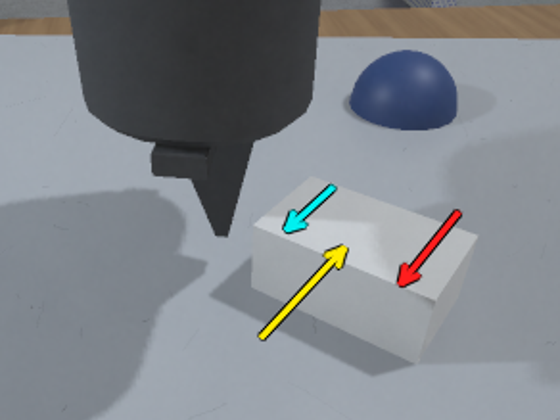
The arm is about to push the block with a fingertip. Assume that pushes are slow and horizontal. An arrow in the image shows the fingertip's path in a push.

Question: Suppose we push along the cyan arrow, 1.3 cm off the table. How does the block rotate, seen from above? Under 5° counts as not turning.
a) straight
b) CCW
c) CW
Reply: b
